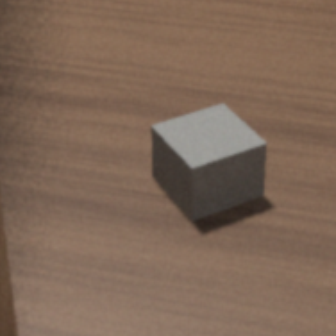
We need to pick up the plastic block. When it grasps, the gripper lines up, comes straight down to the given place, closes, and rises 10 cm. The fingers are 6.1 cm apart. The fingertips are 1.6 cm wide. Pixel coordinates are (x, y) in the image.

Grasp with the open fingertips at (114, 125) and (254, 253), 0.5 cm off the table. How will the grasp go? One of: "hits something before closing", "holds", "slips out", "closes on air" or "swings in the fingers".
holds
